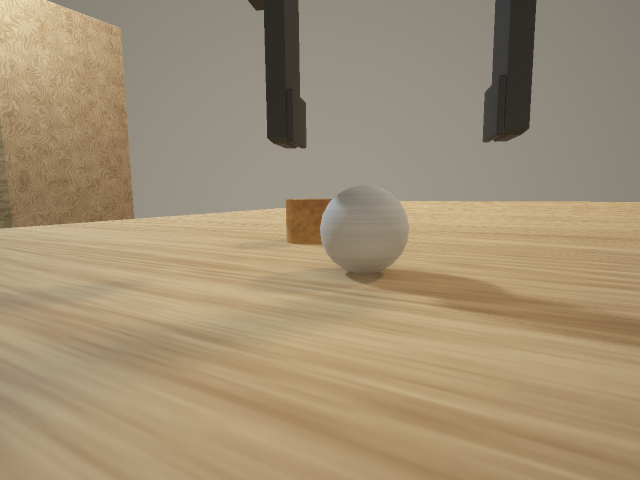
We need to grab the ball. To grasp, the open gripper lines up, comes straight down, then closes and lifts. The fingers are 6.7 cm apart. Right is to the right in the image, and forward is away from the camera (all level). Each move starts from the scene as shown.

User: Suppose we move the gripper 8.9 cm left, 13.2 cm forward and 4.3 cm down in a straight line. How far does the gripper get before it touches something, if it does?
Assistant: About 10.0 cm

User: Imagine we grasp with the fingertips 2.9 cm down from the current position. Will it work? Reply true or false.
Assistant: true

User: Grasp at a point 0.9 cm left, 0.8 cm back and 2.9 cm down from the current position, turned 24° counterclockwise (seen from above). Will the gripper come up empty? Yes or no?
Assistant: No
